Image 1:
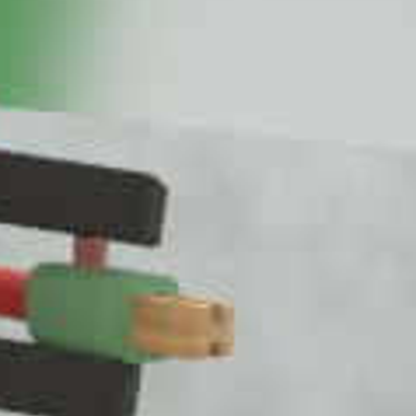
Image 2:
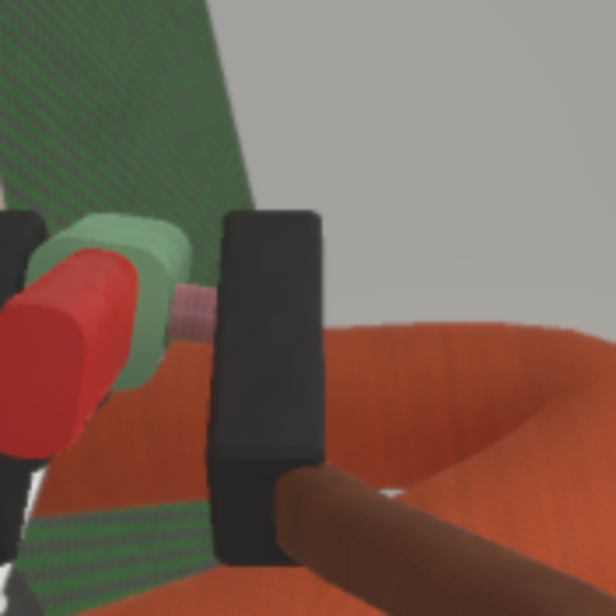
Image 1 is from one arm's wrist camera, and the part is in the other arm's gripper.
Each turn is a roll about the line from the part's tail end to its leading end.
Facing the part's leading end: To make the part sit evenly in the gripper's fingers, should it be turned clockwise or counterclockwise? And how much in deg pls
9° clockwise

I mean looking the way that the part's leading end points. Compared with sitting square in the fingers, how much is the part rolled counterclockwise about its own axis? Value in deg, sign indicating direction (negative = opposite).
-9
